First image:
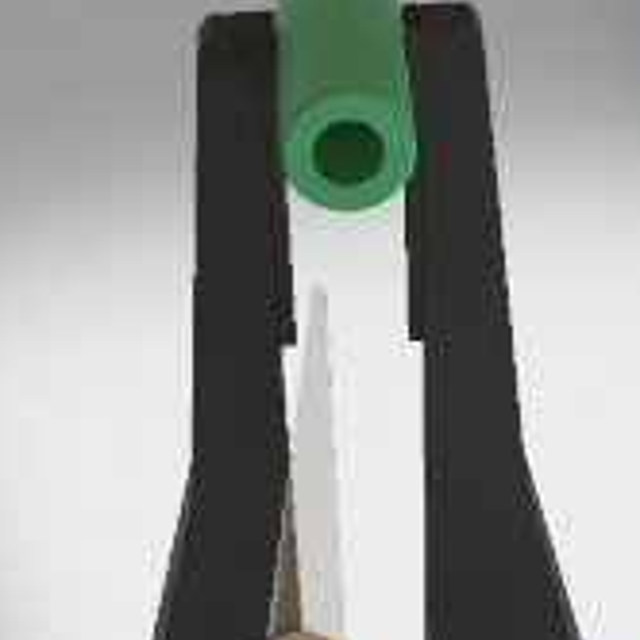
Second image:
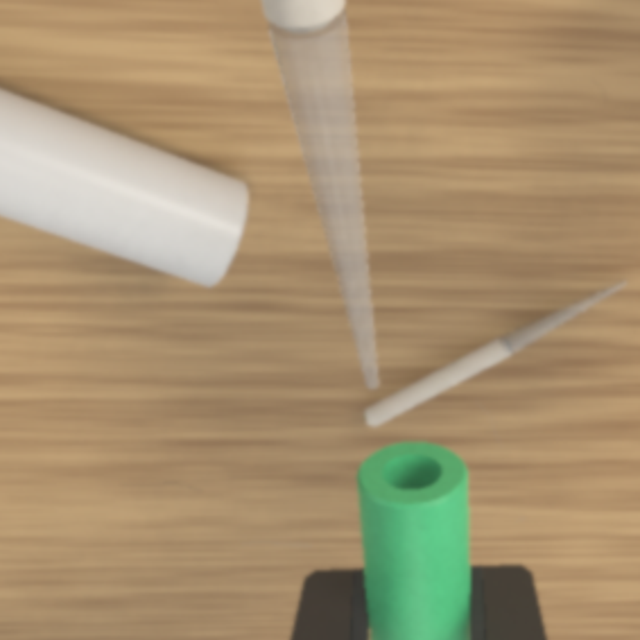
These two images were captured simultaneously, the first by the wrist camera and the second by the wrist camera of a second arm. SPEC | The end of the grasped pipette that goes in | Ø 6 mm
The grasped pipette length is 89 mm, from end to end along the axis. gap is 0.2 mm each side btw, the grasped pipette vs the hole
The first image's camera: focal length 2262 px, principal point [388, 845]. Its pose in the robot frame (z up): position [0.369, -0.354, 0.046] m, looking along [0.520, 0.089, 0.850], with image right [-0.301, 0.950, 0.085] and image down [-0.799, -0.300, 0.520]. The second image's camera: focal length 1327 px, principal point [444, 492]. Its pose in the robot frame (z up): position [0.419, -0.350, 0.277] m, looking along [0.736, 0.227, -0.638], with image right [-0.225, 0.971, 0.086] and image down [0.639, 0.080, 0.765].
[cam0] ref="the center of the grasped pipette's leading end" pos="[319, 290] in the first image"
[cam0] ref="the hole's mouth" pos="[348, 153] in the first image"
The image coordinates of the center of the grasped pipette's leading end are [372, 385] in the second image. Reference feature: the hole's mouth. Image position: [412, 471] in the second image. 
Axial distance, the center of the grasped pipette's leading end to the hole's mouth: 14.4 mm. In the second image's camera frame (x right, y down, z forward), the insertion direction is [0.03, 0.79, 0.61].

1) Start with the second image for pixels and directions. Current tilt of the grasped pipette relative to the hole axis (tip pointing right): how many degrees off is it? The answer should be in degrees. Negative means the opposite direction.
4

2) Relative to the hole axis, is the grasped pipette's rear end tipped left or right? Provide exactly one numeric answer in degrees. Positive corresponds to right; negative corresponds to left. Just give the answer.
-4

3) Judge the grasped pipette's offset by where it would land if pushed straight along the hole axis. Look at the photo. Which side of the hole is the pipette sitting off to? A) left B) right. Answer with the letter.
A

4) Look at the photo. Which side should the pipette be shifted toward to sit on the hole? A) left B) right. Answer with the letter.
B

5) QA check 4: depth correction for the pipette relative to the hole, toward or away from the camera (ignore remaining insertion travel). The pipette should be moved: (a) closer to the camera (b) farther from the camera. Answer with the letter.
b

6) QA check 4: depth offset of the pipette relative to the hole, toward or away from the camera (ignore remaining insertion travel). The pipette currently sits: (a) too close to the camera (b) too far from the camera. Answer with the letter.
a

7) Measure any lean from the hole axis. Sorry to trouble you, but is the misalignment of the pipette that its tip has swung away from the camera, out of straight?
Yes

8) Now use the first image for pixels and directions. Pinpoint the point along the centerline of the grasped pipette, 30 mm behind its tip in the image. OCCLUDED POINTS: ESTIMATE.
[309, 557]

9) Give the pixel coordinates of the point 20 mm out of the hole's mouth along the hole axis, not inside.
[357, 273]

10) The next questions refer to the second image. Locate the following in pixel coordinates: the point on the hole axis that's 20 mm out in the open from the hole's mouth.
[403, 309]

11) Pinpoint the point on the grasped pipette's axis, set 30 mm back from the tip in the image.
[325, 120]

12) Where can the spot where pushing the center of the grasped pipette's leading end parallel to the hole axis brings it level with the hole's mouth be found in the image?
[380, 500]

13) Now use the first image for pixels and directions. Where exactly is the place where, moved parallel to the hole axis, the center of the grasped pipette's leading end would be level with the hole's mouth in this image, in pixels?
[314, 205]

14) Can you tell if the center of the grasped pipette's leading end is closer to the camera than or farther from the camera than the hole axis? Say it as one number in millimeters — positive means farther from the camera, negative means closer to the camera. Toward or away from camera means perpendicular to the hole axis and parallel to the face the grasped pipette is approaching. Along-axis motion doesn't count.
4.8

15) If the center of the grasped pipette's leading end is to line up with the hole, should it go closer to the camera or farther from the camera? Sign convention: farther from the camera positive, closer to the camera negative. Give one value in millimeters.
-4.8
